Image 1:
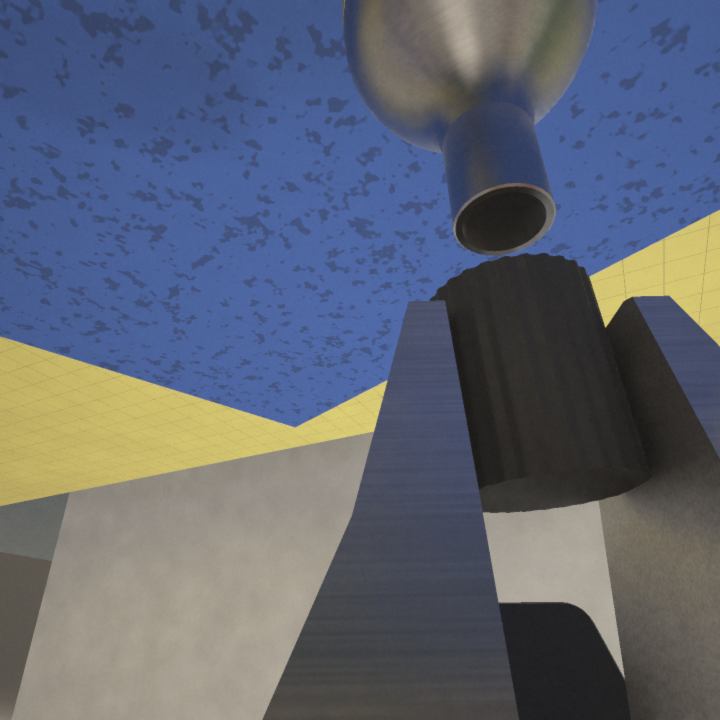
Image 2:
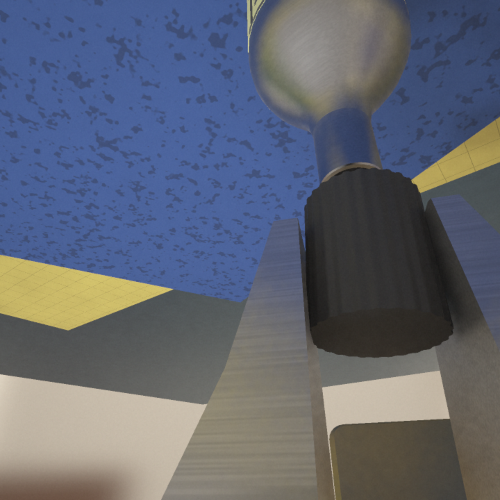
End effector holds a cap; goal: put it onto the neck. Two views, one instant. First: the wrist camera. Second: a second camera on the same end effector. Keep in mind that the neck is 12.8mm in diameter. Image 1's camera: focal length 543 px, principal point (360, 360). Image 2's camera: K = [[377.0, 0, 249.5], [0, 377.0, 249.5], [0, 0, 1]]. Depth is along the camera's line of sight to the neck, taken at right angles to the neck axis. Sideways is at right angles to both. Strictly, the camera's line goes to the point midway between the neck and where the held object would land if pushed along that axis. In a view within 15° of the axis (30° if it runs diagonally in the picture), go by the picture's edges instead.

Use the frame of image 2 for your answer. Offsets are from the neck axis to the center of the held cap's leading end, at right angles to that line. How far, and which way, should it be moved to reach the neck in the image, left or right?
0.7 mm left

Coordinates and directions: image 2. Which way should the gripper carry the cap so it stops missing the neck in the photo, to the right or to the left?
It should carry it to the left.

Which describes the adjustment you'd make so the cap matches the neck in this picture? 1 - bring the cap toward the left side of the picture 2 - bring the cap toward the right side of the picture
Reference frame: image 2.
1

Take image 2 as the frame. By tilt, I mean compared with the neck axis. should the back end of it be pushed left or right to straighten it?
right

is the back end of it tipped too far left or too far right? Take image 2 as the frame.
left

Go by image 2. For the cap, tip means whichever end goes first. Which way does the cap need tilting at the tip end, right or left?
Left

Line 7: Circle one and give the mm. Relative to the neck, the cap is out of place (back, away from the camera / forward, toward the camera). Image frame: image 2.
Forward, toward the camera, 4.5 mm

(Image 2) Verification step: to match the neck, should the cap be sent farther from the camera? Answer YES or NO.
YES

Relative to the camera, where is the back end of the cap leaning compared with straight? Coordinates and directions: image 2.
Toward the camera

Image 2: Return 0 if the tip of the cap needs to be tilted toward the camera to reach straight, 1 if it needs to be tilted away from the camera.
0

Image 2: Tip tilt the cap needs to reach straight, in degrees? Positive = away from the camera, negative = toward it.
-4°
